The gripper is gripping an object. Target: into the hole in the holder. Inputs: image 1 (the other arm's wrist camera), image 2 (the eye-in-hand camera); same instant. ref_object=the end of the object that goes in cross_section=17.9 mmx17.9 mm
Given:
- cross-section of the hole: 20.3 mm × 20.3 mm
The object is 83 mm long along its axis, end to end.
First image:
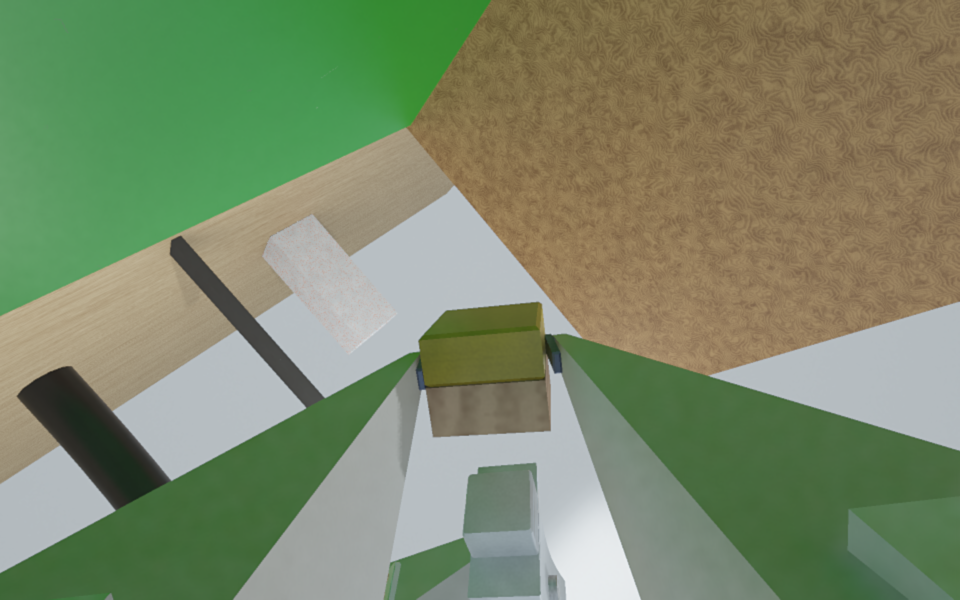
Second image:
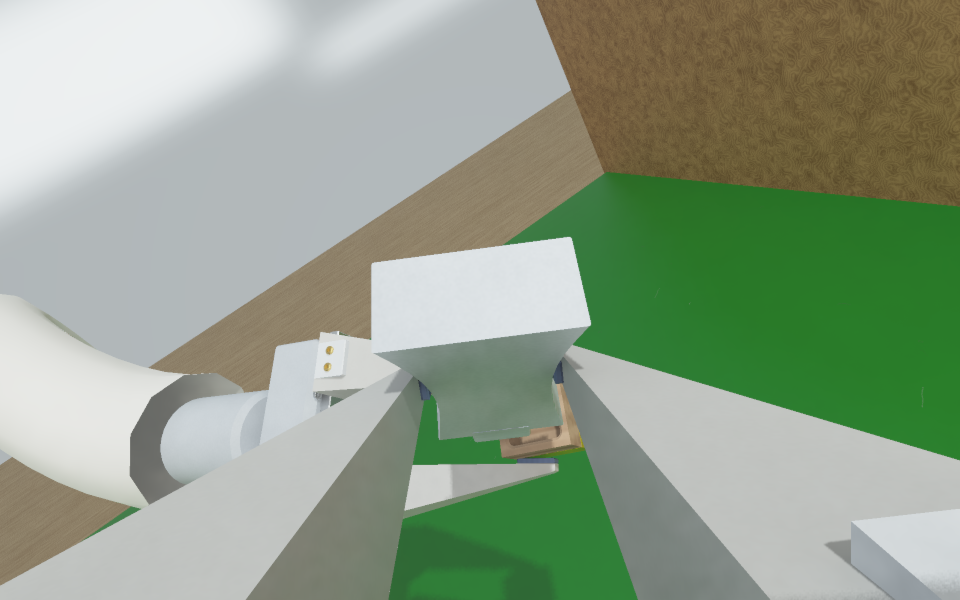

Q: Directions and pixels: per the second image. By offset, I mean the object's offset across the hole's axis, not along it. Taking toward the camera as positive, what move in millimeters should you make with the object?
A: -1.0 mm
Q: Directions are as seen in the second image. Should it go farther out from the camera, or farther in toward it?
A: Farther out from the camera, 1.0 mm.
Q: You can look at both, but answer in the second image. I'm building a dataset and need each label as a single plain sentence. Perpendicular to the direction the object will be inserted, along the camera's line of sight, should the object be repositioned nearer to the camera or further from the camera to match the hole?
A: It should be repositioned further from the camera.
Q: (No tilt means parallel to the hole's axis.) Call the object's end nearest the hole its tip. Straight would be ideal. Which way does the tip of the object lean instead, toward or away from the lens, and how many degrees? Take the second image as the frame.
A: Away from the lens, 21°
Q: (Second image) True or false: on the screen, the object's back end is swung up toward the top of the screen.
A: True
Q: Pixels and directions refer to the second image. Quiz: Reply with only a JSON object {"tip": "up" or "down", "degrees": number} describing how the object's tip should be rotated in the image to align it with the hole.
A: {"tip": "up", "degrees": 13}
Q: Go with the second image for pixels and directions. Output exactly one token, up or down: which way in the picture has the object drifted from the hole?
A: down
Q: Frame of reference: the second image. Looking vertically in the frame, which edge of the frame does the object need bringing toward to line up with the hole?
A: The top edge
